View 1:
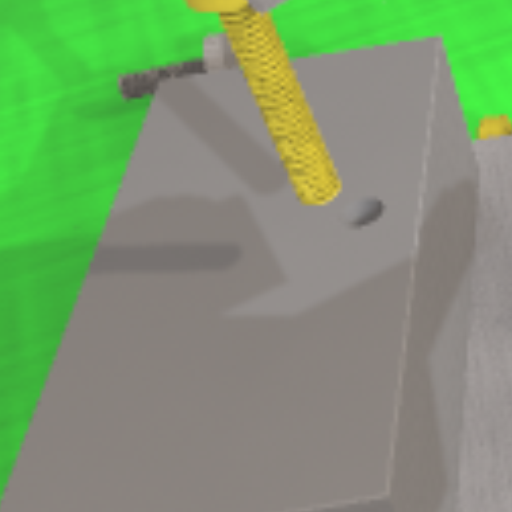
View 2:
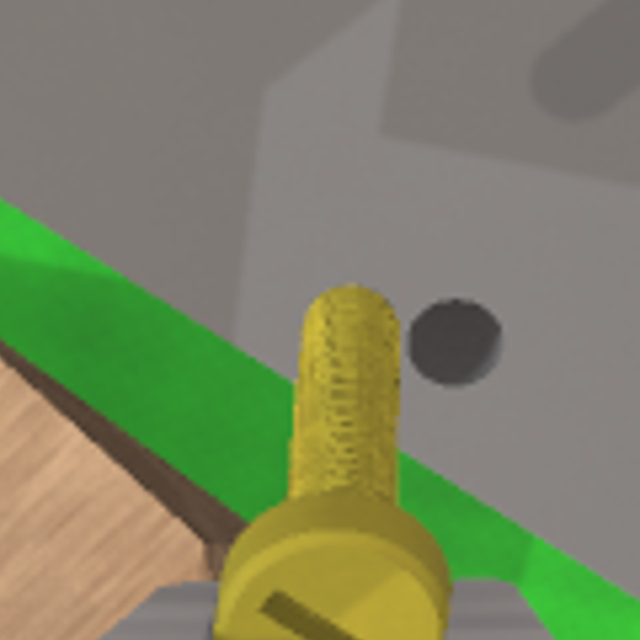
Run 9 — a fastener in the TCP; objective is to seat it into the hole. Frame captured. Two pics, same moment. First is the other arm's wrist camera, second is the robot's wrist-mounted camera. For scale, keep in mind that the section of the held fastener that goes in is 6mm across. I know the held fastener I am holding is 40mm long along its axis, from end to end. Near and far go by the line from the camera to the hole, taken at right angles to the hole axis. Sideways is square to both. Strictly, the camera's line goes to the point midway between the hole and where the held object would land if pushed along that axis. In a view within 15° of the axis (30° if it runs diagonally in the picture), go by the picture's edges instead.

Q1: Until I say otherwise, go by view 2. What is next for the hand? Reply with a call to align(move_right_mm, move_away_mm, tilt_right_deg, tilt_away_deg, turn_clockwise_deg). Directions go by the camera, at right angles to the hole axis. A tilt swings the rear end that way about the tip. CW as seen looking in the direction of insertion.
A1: align(6.6, 7.2, 1, 3, 0)
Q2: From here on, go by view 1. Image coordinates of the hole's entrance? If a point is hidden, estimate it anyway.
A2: (361, 212)
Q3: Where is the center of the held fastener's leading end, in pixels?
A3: (320, 192)
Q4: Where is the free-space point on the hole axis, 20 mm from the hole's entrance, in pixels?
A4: (323, 103)
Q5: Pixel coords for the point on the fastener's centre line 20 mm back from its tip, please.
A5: (271, 79)
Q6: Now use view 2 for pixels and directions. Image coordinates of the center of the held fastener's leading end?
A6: (351, 327)
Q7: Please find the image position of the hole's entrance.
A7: (455, 343)
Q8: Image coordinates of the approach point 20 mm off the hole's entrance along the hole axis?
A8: (467, 485)
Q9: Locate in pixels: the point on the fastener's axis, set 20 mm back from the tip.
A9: (344, 465)
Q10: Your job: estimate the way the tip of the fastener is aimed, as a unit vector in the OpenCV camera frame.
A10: [-0.13, -0.43, 0.89]
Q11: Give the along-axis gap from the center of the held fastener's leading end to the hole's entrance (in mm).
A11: 12.1
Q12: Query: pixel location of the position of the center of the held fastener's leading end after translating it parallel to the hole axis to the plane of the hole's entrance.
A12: (350, 249)
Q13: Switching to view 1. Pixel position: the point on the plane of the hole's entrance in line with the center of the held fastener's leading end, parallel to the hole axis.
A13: (344, 257)
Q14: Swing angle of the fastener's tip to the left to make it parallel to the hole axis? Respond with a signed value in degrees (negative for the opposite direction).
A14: +2
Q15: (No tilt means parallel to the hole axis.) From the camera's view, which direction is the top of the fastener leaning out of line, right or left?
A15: Left
